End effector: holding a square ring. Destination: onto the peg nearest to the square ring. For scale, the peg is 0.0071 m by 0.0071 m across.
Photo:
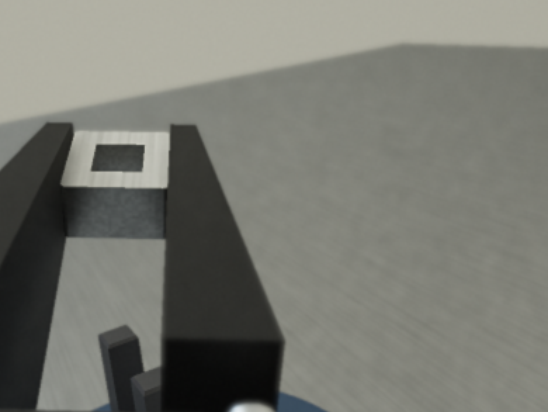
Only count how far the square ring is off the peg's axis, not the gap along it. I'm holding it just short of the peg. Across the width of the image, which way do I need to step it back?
To the right.

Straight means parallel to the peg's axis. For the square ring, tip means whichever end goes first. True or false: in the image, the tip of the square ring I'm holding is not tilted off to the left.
False

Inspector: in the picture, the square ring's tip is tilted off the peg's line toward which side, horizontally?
Left

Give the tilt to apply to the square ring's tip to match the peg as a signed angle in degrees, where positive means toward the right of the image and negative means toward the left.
+6°

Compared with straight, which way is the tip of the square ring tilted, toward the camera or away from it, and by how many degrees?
Away from the camera, 20°

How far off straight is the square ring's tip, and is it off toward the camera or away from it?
20°, away from the camera

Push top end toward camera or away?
away

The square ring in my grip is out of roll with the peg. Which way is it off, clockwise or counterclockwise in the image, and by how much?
Clockwise, by 26°.

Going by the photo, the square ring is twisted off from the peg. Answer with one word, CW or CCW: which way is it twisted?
CW

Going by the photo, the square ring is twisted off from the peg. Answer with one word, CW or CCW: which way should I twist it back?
CCW
